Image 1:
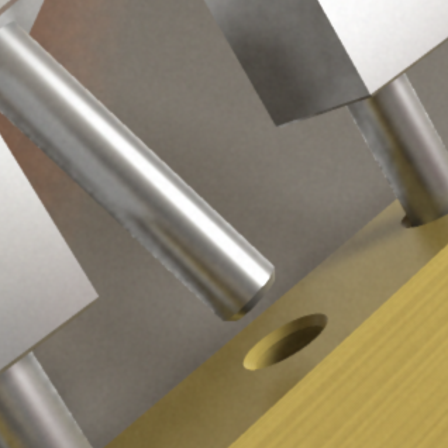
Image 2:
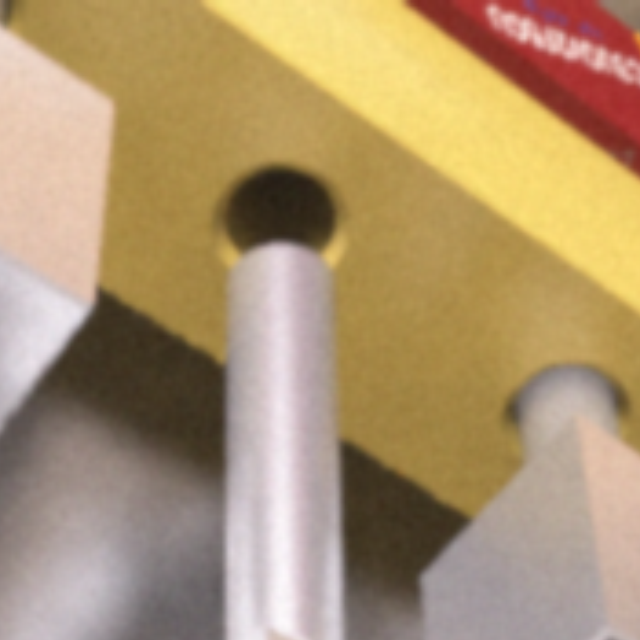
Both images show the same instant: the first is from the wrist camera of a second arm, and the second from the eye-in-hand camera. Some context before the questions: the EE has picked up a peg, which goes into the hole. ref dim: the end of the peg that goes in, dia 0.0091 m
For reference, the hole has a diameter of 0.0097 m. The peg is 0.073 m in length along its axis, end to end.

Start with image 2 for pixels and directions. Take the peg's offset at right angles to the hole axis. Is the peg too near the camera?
No
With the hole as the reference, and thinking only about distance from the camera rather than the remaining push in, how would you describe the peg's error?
Further from the camera than the target
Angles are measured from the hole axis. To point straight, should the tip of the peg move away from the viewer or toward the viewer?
away
